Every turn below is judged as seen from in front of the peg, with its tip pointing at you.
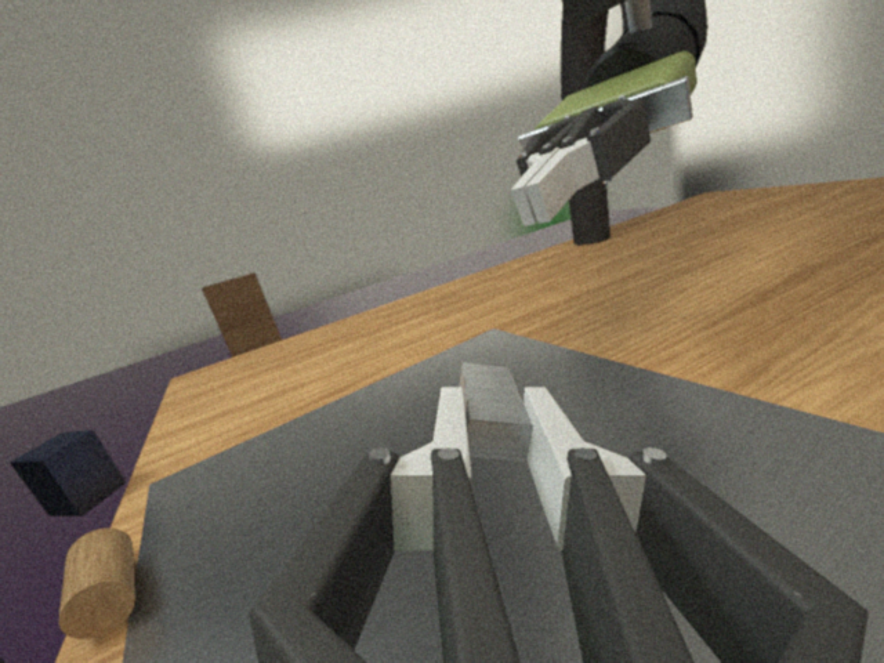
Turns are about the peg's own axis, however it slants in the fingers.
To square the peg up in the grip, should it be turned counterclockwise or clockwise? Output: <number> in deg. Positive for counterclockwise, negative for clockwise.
-6
